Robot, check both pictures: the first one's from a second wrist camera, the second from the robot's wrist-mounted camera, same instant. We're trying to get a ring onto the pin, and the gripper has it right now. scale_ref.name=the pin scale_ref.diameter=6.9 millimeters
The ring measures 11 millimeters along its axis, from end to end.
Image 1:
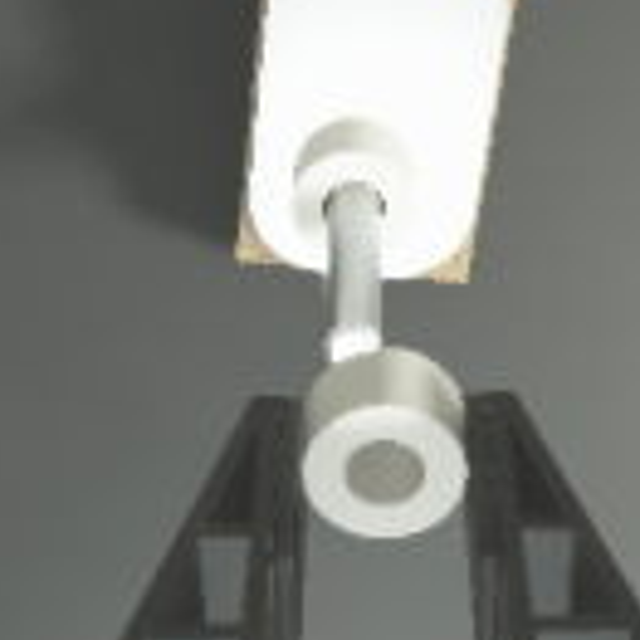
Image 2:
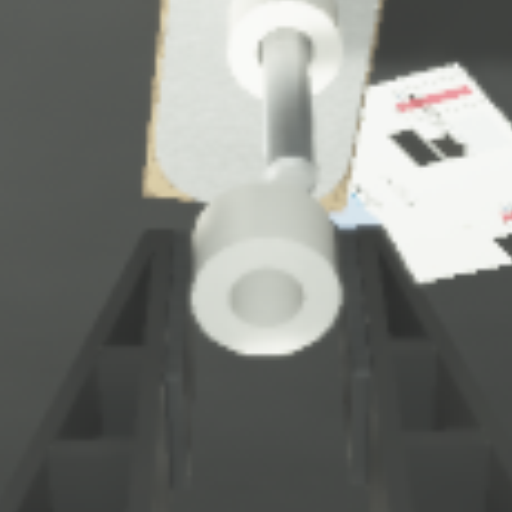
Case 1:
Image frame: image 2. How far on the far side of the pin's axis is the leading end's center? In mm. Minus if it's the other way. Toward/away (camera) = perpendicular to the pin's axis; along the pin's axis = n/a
-0.1

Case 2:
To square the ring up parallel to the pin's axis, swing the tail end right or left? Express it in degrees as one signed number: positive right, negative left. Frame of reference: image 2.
-0.7

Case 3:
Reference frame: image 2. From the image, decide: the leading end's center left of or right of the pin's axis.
left

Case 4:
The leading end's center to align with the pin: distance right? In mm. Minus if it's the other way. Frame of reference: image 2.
3.6
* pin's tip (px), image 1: (352, 351)
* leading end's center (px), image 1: (384, 411)
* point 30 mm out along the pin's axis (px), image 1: (350, 519)
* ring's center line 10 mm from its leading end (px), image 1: (384, 466)
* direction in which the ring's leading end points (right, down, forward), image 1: [-0.02, -0.48, 0.88]
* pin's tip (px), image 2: (291, 183)
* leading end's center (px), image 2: (264, 238)
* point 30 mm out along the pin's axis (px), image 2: (298, 336)
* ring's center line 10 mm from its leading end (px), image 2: (266, 291)
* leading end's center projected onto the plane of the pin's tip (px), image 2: (263, 183)
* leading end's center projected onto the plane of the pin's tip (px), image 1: (383, 351)

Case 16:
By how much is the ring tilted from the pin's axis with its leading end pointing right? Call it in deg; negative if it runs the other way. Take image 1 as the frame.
0.7

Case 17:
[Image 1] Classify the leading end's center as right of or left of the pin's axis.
right

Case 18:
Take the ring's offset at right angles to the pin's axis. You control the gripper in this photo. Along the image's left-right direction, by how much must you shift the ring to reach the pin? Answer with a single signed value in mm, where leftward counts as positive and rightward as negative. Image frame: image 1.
+3.6 mm
